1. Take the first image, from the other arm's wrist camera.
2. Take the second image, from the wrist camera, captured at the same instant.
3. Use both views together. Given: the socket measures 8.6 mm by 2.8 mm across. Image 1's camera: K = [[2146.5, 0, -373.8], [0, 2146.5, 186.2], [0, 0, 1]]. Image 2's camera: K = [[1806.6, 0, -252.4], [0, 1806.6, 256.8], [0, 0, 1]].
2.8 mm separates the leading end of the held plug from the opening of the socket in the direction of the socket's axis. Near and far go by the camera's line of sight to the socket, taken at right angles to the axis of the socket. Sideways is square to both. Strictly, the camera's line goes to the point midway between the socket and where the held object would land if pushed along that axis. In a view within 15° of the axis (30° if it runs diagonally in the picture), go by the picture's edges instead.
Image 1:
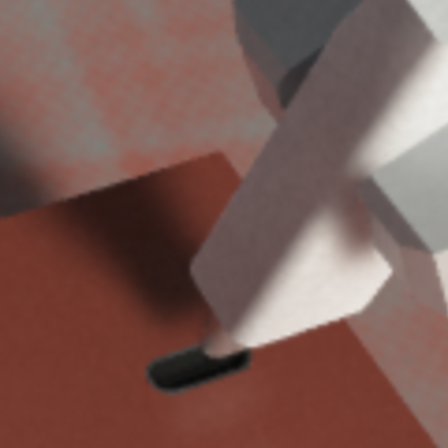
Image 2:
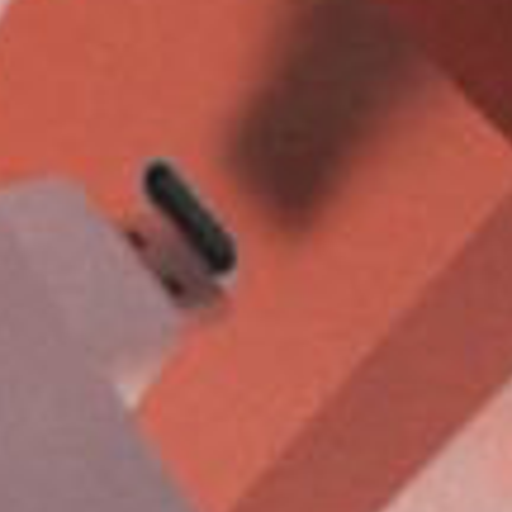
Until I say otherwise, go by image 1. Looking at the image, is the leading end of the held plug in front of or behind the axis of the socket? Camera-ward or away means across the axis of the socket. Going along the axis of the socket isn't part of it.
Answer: Behind

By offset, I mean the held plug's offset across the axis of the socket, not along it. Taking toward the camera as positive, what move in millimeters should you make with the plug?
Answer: 2.5 mm

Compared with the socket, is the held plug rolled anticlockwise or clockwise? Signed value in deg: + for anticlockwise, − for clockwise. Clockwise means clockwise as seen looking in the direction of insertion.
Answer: 0

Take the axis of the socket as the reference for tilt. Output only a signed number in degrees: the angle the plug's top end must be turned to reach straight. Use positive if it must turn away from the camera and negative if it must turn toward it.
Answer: 2

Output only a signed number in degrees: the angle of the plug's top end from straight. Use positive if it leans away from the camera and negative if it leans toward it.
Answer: -2

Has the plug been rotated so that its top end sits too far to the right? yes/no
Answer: yes

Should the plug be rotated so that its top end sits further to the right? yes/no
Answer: no
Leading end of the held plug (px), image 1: [244, 333]
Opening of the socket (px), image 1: [199, 365]
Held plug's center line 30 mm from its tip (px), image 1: [402, 105]
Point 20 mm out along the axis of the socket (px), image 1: [280, 209]
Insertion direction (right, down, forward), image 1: [-0.07, 0.61, 0.79]
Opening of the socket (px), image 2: [188, 218]
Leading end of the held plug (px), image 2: [188, 265]
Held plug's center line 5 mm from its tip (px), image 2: [123, 283]
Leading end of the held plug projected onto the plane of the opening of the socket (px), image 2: [220, 258]
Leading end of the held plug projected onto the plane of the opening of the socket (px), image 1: [233, 353]

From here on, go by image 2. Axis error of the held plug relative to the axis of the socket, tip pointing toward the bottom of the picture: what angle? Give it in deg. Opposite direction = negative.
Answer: -2
